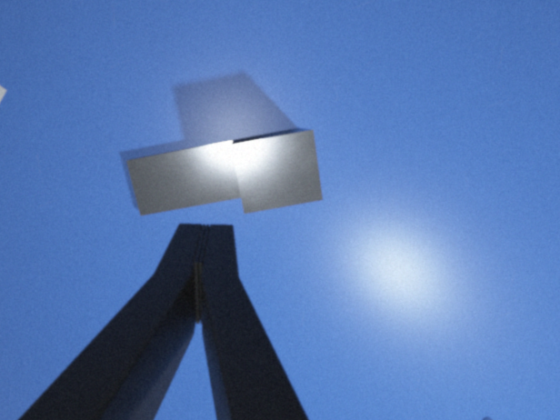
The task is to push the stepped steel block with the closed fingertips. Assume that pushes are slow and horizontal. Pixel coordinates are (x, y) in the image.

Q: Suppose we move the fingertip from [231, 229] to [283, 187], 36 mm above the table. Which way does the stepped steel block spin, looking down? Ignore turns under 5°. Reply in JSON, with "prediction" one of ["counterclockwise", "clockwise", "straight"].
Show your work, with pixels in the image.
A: In the image, it goes mostly right.
The center of mass is at [253, 169].
The push's line passes below the center of mass.
Pushing right, below the center of mass, turns it counterclockwise.
Answer: {"prediction": "counterclockwise"}
